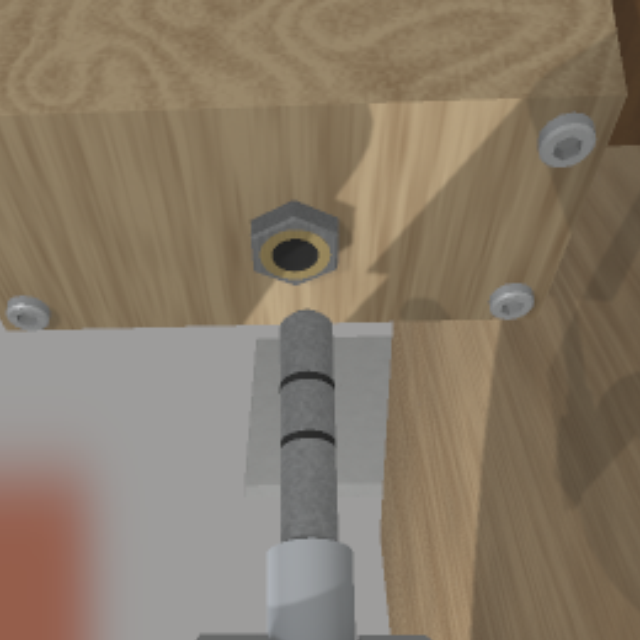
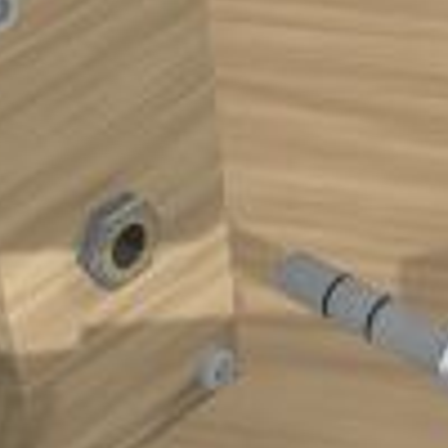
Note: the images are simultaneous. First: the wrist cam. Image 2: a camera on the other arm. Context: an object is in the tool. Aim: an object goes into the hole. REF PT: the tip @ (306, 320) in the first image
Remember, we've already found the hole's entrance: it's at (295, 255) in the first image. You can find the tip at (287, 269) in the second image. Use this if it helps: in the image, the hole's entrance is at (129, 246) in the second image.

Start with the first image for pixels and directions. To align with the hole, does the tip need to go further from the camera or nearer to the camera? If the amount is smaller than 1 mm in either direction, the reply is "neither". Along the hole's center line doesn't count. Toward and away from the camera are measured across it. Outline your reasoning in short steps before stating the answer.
The first image: tip at (306, 320), hole at (295, 255)
The second image: tip at (287, 269), hole at (129, 246)
Let g be the gap along the axis, d the offset away from the first image's camera, and s the offset to the right in the first image
s ≈ 1.3 mm
In the first image it looks 7.3 mm out along the axis: 0.76 g + 0.65 d = 7.3
In the second image it looks 20.2 mm out along the axis: 0.79 g - 0.41 d + 0.46 s = 20.2
Solving: g = 19.1 mm, d = -11.1 mm
Answer: Further
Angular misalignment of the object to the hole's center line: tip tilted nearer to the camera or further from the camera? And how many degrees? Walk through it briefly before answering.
Tip at (306, 320)
30 mm back along its center line: (309, 554)
If it were straight, that would be at (308, 553)
The difference has a component of 0.5 px further from the camera
At about 3.29 px/mm, that's 0.5 / 3.29 = 0.2 mm
Its rear end leans asin(0.2 / 30) = 0° that way
Answer: 0 degrees
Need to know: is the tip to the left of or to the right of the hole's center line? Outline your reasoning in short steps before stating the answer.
Tip at (306, 320), hole at (295, 255)
Gap along the axis ≈ 19.0 mm
Pushed straight in, it lands at (304, 194)
Its miss has a component of 10.0 px to the right
Scale that way ≈ 7.48 px/mm
Offset = 10.0 / 7.48 = 1.3 mm
Answer: Right
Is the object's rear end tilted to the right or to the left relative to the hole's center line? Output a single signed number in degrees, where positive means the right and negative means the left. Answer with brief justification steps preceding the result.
Tip at (306, 320)
30 mm back along its center line: (309, 554)
If it were straight, that would be at (308, 553)
The difference has a component of 1.0 px to the right
At about 9.17 px/mm, that's 1.0 / 9.17 = 0.1 mm
Its rear end leans asin(0.1 / 30) = 0° that way
Answer: 0
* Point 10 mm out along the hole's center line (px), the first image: (295, 315)
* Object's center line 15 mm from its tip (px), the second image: (371, 314)
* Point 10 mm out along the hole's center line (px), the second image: (181, 275)
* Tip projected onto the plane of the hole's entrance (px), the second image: (186, 217)
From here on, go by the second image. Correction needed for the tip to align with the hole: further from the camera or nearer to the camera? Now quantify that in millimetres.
Nearer, 8.5 mm
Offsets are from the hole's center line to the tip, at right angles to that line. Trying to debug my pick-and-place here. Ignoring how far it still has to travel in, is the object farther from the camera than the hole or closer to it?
Farther
